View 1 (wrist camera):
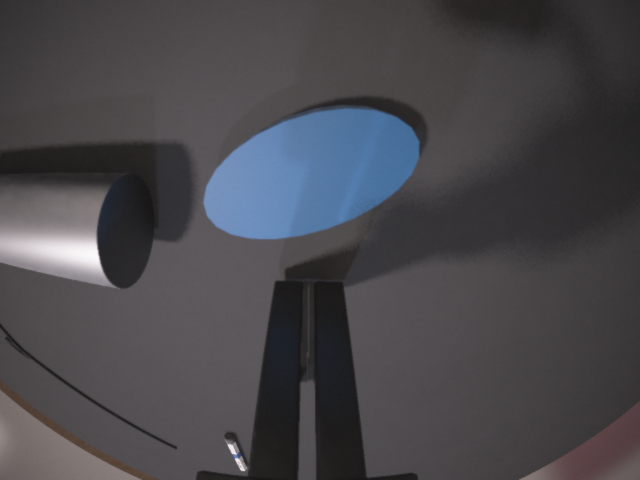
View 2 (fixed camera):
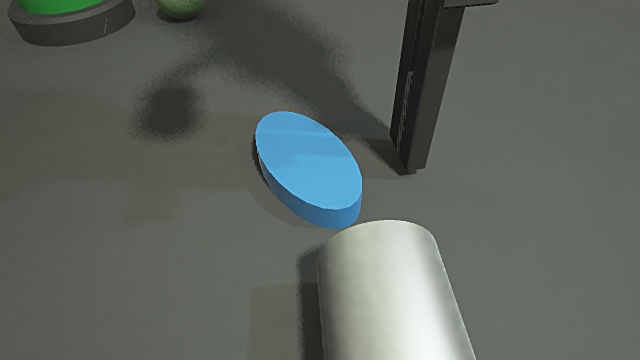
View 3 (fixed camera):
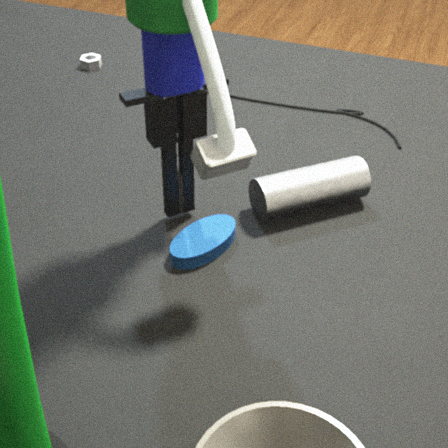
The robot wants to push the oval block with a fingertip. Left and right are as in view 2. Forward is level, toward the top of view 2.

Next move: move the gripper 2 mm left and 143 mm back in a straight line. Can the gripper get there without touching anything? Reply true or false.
false
